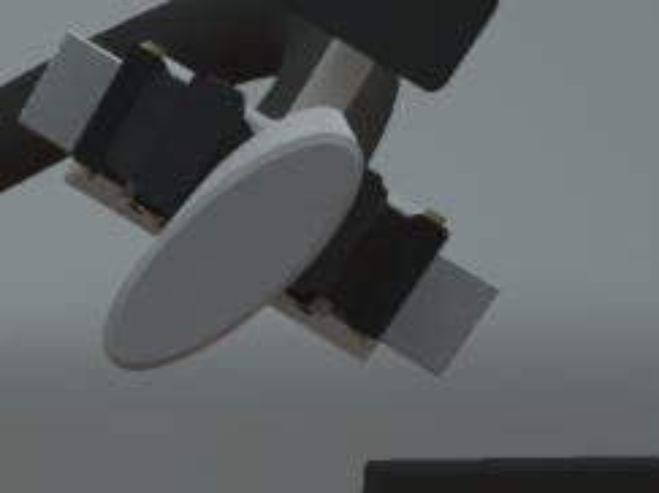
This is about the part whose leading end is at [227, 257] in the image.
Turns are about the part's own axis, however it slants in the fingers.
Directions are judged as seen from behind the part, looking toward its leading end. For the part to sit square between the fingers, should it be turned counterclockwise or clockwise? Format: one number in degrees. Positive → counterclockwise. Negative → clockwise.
-18

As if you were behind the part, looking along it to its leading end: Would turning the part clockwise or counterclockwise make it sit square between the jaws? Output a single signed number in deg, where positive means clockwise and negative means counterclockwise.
18

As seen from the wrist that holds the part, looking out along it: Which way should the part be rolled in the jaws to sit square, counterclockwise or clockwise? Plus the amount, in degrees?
clockwise, 18°

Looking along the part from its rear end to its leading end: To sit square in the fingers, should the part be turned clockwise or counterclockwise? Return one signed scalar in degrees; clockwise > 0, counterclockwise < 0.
18
